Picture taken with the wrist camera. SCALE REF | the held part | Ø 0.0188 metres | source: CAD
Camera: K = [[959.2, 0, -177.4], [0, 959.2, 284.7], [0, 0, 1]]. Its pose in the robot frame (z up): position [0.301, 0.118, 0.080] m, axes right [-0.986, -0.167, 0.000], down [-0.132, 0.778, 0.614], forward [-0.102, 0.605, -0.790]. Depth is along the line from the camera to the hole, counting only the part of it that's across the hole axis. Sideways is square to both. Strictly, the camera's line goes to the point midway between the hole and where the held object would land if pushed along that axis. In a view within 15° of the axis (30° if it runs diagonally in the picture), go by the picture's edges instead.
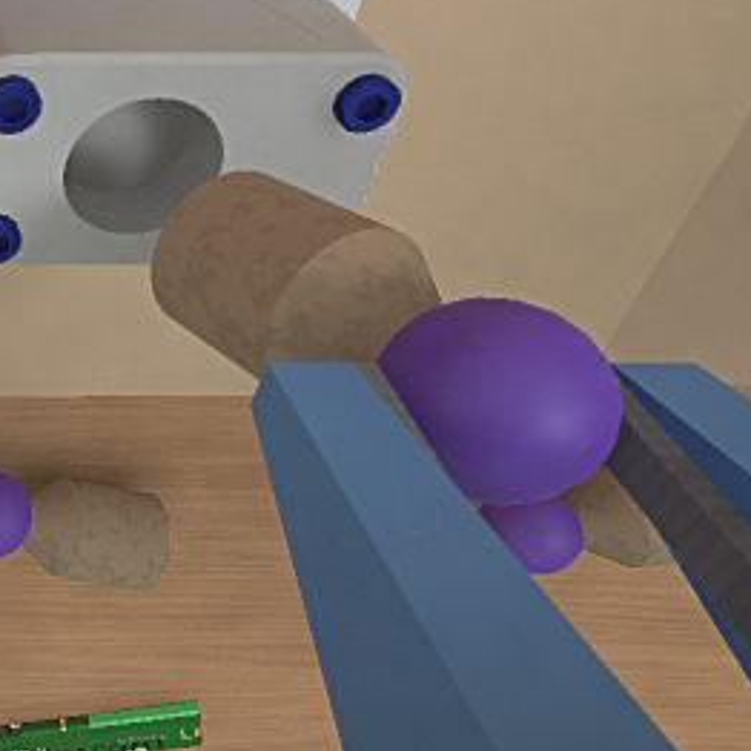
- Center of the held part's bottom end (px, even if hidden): [221, 249]
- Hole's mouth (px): [142, 169]
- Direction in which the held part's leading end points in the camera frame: [-0.30, -0.40, 0.87]
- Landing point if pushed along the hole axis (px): [186, 188]
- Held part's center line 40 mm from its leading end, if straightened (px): [386, 544]

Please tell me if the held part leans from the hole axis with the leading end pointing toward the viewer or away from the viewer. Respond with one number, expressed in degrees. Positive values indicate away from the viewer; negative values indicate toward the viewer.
1

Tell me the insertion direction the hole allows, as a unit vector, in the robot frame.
[0.00, 0.00, -1.00]

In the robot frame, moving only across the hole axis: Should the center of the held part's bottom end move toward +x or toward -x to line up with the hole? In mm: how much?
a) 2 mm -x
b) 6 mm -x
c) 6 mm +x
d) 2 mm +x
c

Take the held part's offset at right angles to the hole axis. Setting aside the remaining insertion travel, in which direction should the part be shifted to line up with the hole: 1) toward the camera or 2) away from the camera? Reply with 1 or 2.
1

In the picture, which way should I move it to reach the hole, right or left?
left

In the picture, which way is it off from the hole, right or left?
right

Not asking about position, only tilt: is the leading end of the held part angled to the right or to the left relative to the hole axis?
Left

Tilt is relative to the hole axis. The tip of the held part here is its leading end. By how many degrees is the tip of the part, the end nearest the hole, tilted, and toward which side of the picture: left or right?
22° to the left

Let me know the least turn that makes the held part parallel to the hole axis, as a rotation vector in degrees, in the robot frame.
[-15, 15, 0]
